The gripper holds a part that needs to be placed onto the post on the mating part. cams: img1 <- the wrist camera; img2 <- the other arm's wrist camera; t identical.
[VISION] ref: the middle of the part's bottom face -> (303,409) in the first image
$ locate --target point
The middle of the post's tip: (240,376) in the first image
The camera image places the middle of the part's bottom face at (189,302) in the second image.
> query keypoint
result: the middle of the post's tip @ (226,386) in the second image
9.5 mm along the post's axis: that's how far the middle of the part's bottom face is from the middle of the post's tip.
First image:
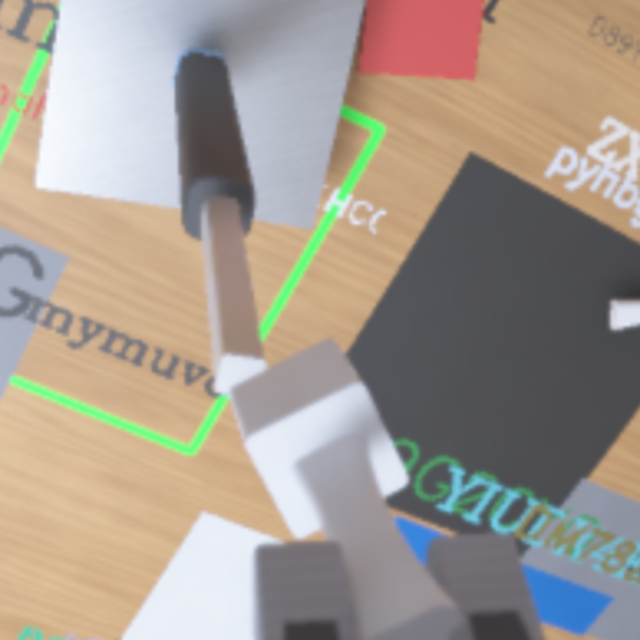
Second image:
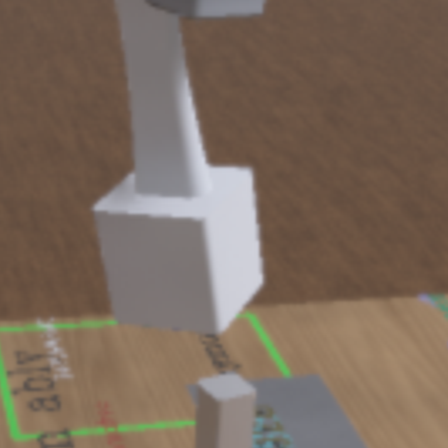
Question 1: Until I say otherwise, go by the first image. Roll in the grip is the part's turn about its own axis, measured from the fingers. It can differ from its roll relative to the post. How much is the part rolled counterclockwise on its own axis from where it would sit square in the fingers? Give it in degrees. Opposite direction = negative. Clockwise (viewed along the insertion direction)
25
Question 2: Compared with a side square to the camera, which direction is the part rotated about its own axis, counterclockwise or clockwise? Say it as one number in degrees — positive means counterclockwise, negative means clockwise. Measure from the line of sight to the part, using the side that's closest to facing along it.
1
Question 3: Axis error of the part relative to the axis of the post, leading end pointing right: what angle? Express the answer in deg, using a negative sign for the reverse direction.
-6
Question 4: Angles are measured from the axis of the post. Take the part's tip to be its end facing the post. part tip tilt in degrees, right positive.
-6
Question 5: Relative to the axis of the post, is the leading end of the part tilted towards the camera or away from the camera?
Away
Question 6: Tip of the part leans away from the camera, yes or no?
Yes
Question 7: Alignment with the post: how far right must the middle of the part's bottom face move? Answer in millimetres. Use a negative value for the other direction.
-7.7
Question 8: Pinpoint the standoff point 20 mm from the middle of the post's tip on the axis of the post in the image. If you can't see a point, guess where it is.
(250,457)
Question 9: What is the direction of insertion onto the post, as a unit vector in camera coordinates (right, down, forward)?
[-0.01, -0.45, 0.89]
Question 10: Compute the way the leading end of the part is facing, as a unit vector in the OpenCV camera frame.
[-0.08, -0.31, 0.95]
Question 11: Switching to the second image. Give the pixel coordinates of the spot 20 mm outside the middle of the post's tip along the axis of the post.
(233,247)
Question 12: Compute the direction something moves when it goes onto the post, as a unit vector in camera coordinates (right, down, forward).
[-0.07, 0.81, 0.57]
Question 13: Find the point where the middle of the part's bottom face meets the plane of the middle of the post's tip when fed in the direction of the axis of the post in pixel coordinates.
(187,364)
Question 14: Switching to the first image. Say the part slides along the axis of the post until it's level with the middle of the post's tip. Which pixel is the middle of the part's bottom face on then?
(296,373)
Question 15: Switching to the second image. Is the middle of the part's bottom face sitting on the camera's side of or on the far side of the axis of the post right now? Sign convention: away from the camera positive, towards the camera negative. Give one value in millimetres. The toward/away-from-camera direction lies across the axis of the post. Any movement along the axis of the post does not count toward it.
5.6
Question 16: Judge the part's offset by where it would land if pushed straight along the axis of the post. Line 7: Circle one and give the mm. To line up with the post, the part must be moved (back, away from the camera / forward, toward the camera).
Forward, toward the camera, 5.6 mm
